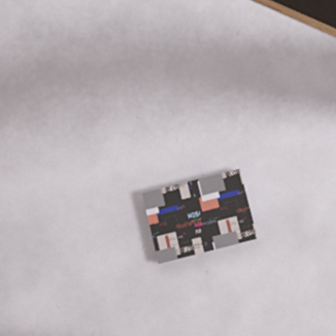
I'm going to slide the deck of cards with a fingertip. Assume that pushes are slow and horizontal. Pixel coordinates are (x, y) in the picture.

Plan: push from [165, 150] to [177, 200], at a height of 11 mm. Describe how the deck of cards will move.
It slides, and turns counterclockwise by about 15° (seen from above).
